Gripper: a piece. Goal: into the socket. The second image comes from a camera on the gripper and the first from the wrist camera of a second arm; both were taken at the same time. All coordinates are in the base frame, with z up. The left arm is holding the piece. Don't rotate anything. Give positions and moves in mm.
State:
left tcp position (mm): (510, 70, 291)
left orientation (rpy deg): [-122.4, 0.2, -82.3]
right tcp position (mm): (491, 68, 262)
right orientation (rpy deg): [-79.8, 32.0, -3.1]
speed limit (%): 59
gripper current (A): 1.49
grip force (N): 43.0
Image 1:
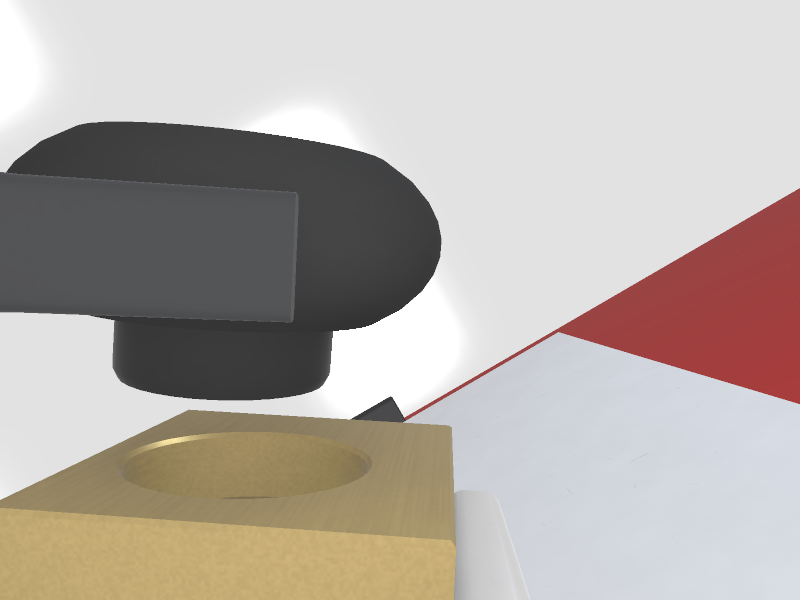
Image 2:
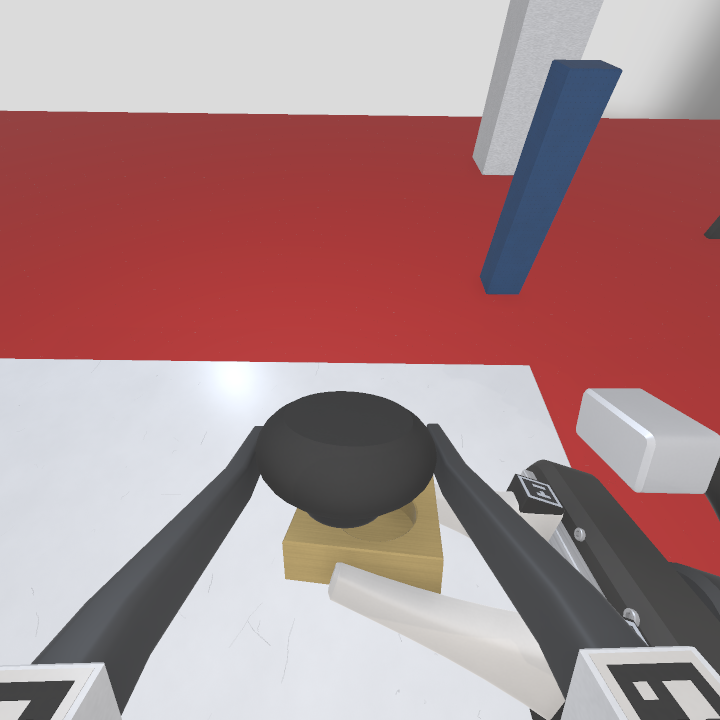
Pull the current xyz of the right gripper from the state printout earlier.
(491, 68, 262)
